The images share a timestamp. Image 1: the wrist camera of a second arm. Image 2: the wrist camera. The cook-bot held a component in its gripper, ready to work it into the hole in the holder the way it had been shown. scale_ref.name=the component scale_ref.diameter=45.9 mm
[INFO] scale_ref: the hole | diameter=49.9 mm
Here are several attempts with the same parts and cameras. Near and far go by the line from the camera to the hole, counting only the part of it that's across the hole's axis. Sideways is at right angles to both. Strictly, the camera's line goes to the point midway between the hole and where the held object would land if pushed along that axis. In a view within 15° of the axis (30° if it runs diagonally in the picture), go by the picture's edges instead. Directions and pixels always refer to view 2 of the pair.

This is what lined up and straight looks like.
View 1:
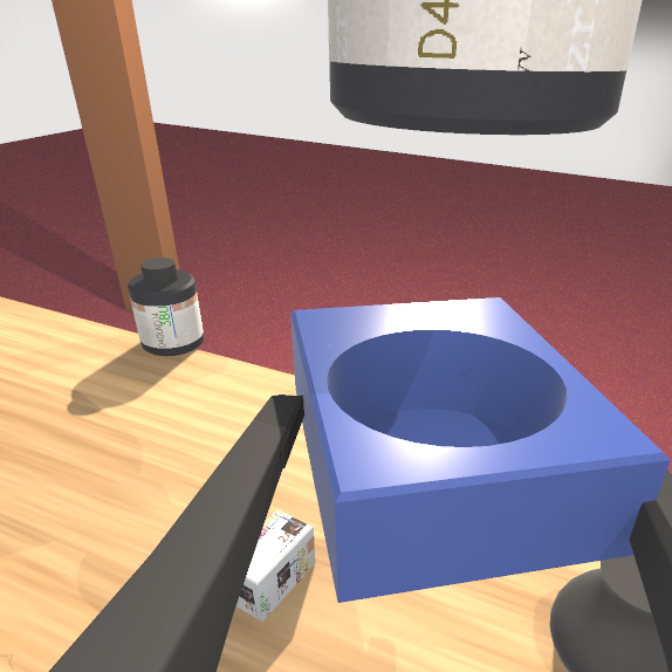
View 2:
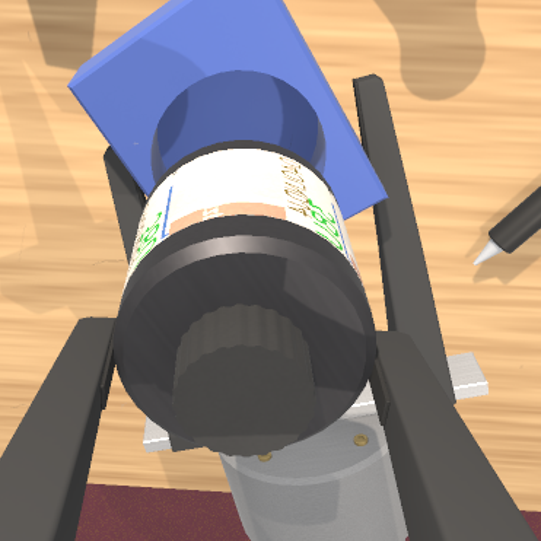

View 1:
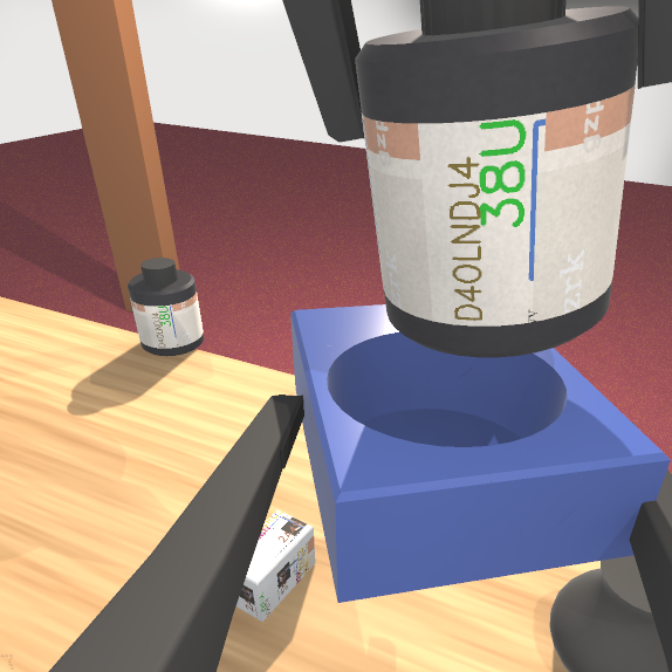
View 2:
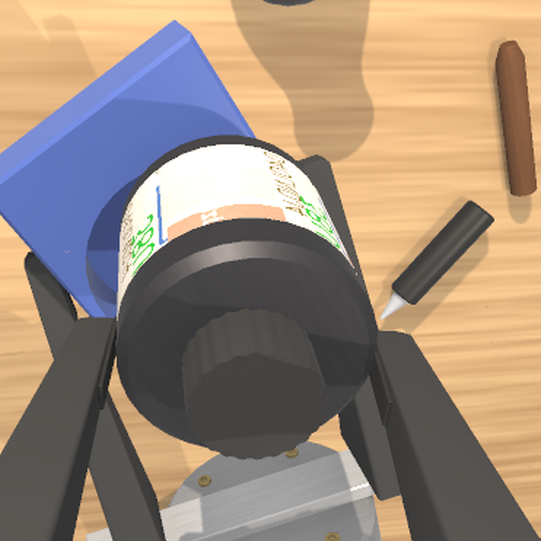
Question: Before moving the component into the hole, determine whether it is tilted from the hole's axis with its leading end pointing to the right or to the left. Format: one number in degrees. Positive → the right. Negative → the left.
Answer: 8
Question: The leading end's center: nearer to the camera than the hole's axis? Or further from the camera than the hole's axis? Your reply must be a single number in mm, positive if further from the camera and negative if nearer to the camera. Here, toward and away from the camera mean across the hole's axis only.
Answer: -9.0
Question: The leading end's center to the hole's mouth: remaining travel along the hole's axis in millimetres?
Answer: 12.2 mm

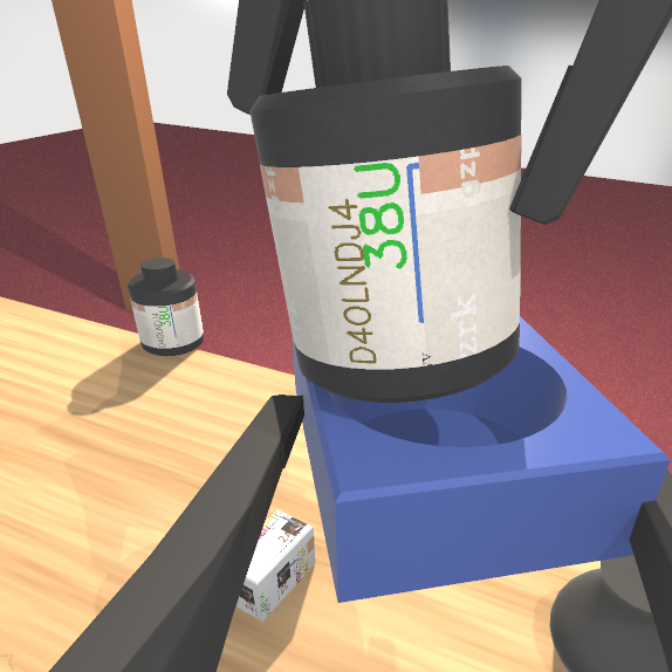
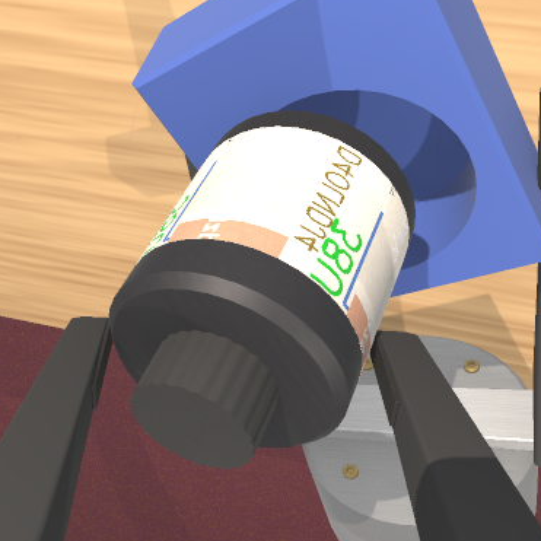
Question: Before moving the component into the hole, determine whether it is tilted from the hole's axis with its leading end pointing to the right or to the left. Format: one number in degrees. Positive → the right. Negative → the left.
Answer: 8
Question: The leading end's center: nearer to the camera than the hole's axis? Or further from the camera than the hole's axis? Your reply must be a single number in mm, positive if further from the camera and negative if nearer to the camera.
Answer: 0.9
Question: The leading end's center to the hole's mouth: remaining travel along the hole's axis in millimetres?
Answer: 3.7 mm

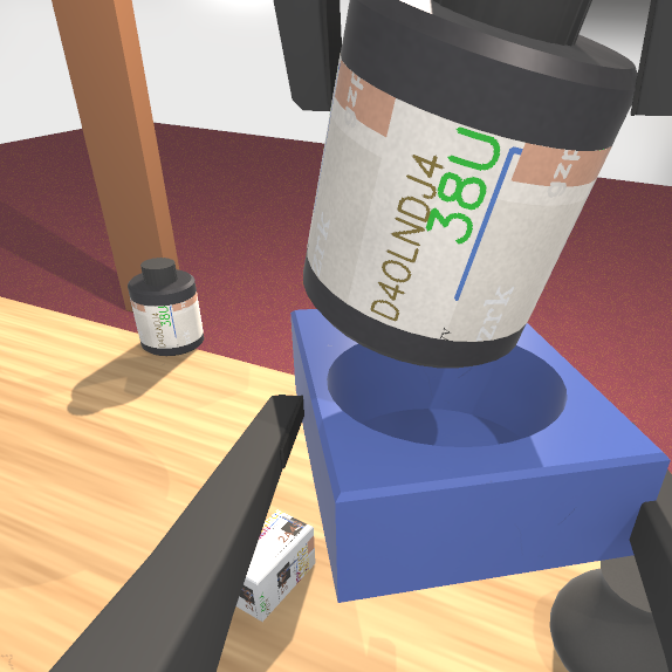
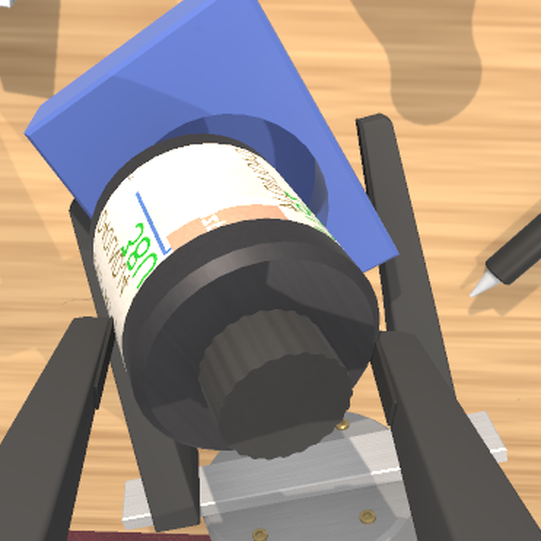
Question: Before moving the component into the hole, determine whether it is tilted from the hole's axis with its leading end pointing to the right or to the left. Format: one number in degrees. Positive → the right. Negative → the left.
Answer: -15
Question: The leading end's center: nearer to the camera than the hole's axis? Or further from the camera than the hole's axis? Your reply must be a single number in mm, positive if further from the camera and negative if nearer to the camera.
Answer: -3.7
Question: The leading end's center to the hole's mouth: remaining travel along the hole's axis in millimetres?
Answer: 13.9 mm
